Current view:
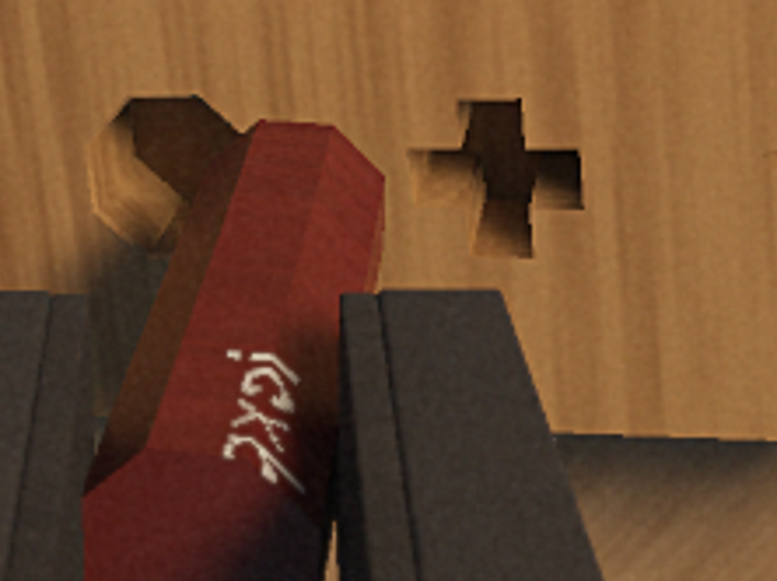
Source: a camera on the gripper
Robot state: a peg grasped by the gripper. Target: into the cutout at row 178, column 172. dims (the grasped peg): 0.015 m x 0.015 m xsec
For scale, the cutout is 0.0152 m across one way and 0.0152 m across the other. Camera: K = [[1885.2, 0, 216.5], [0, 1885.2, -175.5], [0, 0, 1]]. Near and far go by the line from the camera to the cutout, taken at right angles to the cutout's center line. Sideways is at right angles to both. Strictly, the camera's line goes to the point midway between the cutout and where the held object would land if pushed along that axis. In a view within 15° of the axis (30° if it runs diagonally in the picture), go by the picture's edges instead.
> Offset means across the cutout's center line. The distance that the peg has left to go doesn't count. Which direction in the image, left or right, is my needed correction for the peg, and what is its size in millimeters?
Left, 10.4 mm

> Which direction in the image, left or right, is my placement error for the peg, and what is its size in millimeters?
Right, 10.4 mm

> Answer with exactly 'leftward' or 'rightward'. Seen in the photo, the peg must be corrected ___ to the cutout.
leftward

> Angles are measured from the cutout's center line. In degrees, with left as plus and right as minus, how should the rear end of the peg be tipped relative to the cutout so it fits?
+5°

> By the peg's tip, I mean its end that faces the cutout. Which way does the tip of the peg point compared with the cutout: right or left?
Left

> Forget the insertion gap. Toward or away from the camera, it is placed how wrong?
Too much toward the camera

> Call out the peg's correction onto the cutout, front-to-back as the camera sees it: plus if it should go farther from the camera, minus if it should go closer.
+8.6 mm

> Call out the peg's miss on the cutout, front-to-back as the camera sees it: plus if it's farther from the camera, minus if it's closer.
-8.6 mm
